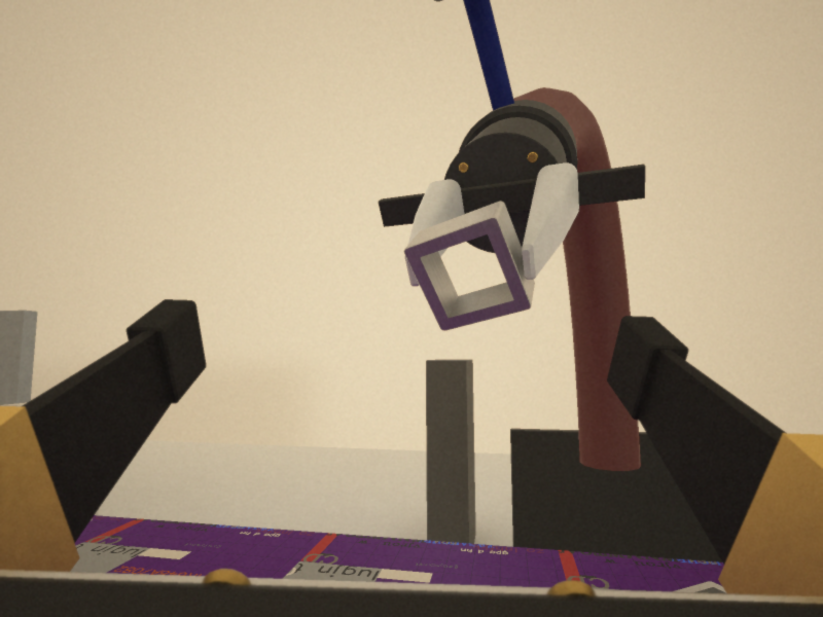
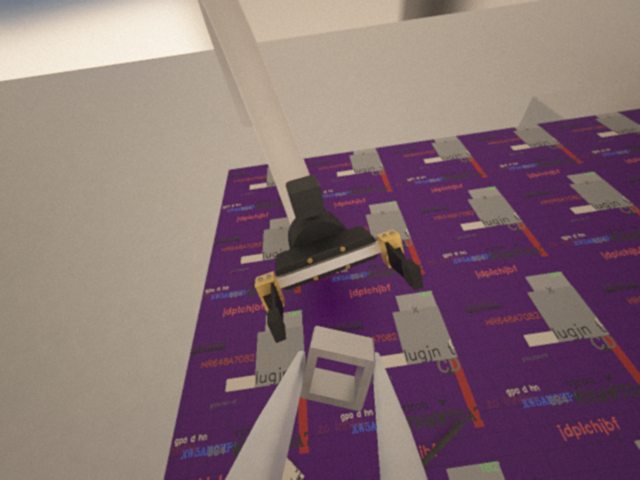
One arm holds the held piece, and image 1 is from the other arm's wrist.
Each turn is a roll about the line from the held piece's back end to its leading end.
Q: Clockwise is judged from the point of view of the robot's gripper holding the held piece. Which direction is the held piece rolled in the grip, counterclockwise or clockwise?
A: Clockwise
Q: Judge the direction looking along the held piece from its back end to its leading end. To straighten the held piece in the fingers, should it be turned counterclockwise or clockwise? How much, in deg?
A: Counterclockwise, 14 deg
